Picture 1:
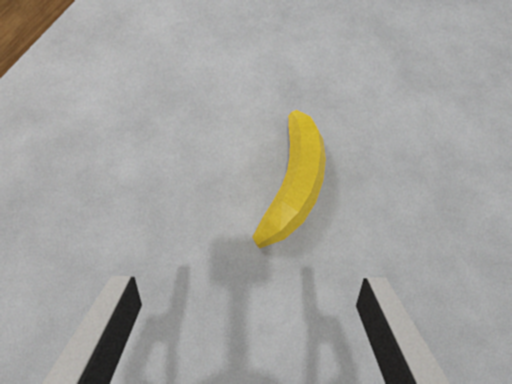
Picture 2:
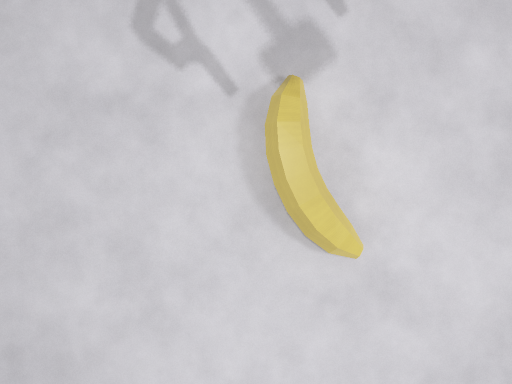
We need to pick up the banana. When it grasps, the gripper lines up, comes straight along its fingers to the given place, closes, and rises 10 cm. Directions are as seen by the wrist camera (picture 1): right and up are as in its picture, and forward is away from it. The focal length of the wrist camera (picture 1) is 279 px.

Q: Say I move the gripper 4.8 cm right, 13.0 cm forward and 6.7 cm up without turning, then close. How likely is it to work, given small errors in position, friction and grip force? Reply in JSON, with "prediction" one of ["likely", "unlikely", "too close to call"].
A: {"prediction": "too close to call"}
